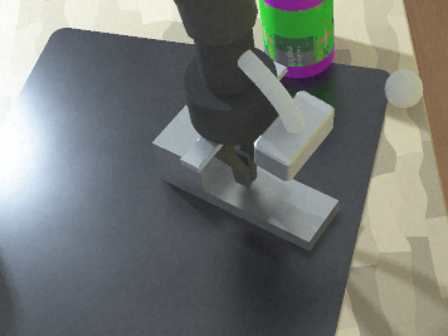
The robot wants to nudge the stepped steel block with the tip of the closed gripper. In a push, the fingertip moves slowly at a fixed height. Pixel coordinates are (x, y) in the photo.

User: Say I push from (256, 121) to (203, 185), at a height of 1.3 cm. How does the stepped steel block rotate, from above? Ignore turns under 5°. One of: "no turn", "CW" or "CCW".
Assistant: CCW
